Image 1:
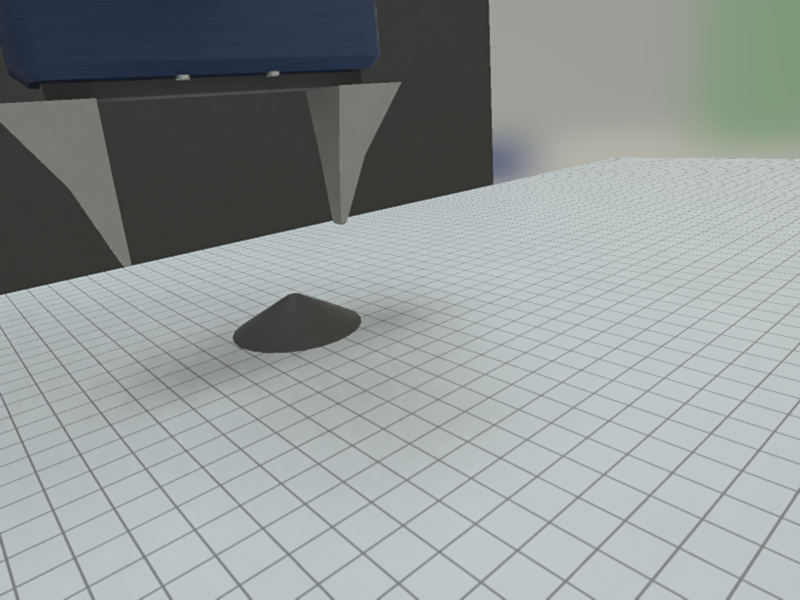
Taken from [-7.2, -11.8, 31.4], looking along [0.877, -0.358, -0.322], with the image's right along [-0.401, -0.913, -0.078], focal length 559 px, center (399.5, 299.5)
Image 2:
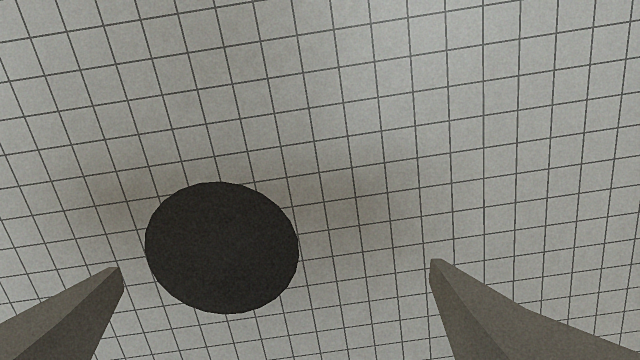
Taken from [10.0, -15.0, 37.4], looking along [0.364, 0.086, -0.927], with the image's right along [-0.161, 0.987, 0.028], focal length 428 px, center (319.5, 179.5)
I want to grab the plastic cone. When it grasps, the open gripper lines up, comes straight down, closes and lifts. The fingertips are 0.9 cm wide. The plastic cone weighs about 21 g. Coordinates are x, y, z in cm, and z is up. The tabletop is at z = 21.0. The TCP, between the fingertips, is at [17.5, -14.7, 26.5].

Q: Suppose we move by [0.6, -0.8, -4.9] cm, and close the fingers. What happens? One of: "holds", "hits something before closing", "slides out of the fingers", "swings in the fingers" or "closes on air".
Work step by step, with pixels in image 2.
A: Open fingertips: [150, 216] and [375, 211]
Their height above the table: 0.6 cm
Way in: clear.
The fingers overlap it by 0.4 cm from their tips.
They meet a corner or a slope.
That's too steep for friction to hold.
Answer: slides out of the fingers
